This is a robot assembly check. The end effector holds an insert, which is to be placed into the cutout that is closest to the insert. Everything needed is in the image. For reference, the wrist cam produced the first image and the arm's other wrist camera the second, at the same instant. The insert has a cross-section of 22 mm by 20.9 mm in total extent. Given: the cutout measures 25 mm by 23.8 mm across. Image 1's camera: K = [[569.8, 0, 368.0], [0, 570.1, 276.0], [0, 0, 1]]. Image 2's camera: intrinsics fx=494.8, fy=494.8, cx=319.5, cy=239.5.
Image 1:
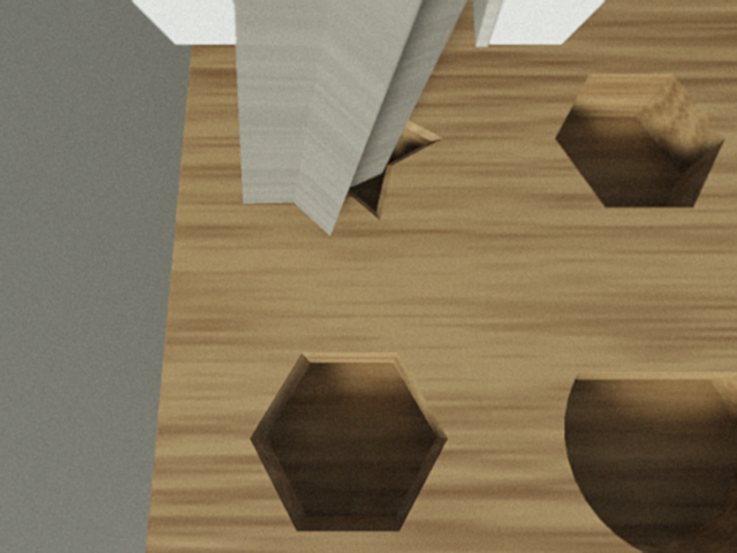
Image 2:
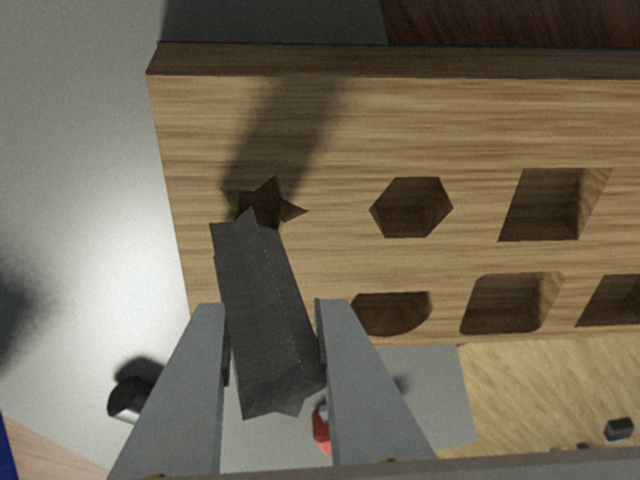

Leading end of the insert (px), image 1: [308, 166]
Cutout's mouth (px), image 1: [351, 138]
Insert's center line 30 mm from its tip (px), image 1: [334, 38]
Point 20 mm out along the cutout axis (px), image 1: [346, 62]
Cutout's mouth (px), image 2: [262, 211]
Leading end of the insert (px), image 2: [241, 236]
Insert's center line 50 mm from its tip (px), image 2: [275, 367]
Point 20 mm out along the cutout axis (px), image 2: [262, 254]
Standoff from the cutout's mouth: 3.6 mm
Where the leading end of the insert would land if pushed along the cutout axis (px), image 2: [242, 228]
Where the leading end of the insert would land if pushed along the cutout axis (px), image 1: [310, 176]
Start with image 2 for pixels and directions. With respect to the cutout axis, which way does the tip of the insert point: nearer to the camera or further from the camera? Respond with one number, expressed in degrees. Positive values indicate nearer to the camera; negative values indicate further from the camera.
-1
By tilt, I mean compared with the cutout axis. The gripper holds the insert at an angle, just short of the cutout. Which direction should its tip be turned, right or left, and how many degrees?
Right, 11 degrees
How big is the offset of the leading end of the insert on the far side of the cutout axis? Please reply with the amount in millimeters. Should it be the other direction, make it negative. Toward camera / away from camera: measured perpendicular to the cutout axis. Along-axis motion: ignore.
7.1
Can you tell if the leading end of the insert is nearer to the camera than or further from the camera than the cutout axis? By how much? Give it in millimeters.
Further, 7.1 mm
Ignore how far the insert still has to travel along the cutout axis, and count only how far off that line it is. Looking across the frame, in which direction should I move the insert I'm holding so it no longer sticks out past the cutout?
To the right.
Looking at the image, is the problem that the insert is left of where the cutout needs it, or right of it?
It's left of it.
